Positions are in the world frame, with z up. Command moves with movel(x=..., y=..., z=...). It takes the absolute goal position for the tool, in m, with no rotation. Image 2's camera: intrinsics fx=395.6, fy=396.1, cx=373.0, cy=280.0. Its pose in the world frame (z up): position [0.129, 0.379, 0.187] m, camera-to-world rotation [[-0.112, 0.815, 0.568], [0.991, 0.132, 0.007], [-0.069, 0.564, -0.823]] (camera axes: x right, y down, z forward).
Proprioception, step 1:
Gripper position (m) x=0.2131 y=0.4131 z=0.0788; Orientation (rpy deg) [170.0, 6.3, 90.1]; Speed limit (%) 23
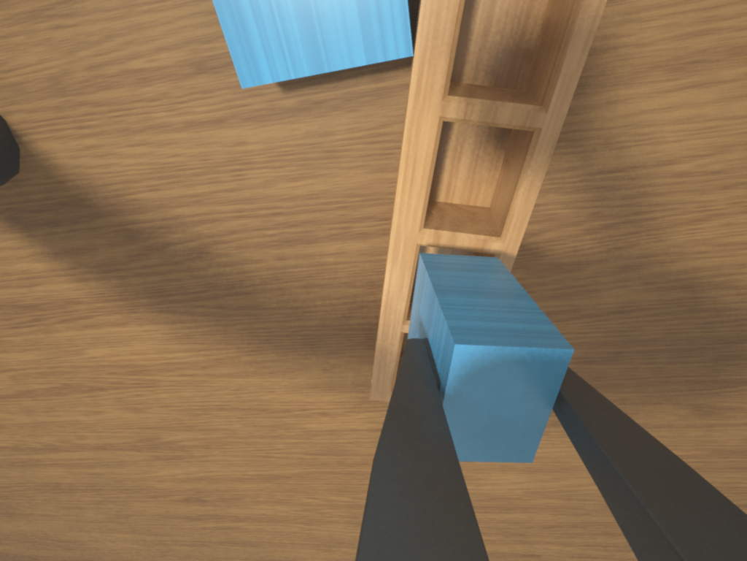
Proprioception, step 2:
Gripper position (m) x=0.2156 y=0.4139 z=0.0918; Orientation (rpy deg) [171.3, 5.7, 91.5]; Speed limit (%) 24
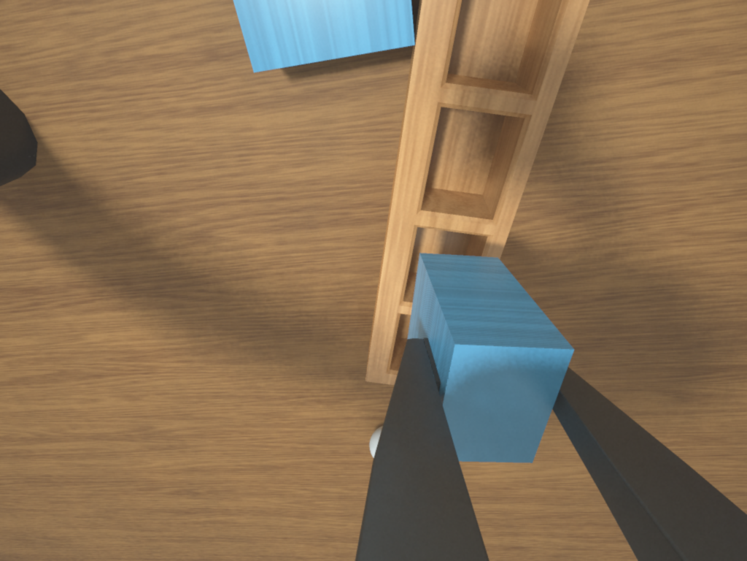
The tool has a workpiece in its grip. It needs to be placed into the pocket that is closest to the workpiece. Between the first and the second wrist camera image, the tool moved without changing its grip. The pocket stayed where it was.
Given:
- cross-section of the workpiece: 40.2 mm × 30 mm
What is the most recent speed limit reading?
24%

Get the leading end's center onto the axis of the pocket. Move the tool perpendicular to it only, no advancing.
movel(x=0.2202, y=0.4141, z=0.0918)

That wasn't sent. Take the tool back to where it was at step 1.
movel(x=0.2131, y=0.4131, z=0.0788)

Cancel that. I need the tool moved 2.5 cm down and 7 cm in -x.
movel(x=0.1456, y=0.4139, z=0.0668)
